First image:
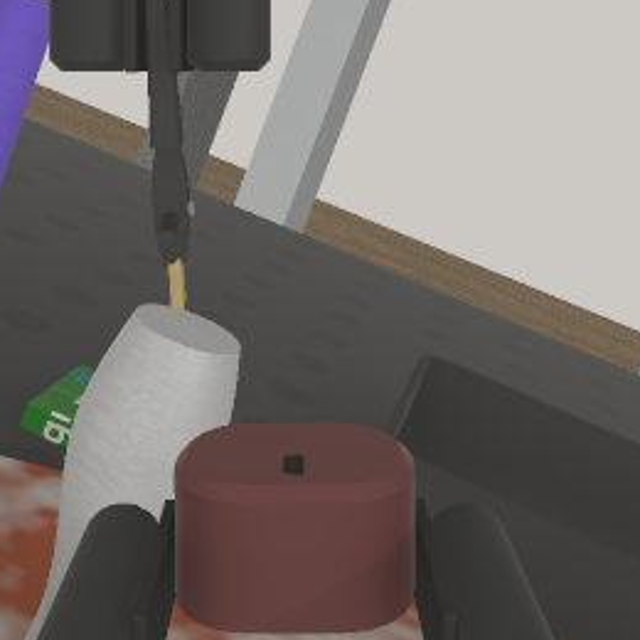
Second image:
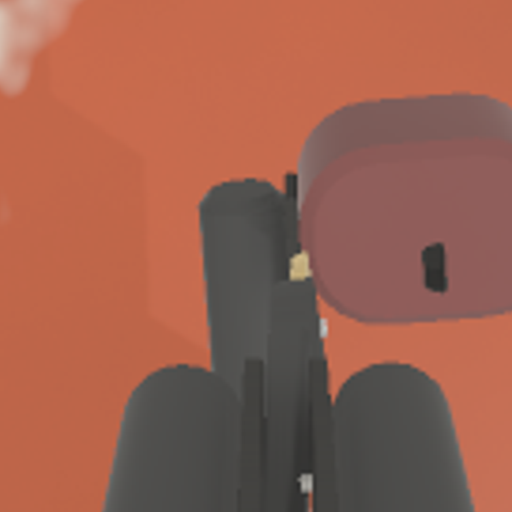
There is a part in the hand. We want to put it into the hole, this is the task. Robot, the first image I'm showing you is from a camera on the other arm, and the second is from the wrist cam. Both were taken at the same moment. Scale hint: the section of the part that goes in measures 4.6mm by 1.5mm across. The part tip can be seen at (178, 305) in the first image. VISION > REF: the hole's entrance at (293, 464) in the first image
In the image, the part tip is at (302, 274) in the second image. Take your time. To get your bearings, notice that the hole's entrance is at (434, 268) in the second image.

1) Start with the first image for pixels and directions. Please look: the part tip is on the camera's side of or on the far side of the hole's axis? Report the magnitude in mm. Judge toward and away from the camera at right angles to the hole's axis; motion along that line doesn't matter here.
8.1 mm to the far side
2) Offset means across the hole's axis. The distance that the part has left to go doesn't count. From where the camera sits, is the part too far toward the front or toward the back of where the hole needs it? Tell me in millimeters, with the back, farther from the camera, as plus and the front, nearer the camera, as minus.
+8.1 mm
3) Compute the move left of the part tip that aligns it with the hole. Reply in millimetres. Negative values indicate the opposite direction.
-13.1
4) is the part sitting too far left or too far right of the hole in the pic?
too far left
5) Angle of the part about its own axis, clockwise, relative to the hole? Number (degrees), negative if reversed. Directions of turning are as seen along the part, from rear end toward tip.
-3.4
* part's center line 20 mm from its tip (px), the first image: (166, 138)
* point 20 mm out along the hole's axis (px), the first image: (292, 290)
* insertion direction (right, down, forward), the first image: [0.00, 1.00, 0.07]
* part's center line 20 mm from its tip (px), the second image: (293, 377)
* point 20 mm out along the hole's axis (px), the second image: (455, 358)
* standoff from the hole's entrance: 16.1 mm
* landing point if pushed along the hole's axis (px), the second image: (299, 209)
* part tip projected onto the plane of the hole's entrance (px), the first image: (179, 437)
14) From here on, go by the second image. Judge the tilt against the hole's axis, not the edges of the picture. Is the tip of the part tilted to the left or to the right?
The tip is tilted to the right.
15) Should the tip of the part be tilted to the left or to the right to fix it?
The tip should be tilted to the left.
